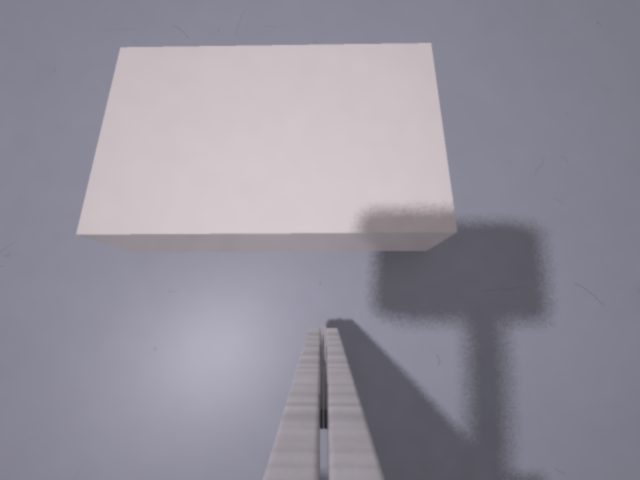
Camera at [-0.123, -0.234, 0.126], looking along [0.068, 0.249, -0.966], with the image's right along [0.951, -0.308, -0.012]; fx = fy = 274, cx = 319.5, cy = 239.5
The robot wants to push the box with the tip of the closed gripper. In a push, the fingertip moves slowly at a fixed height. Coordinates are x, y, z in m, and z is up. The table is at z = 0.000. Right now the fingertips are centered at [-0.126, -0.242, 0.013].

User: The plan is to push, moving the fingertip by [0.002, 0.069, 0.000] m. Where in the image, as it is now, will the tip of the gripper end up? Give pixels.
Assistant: [280, 182]

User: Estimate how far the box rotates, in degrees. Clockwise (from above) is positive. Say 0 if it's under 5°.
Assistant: 0

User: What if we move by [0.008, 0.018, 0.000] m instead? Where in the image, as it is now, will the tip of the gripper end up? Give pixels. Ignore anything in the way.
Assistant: [327, 285]
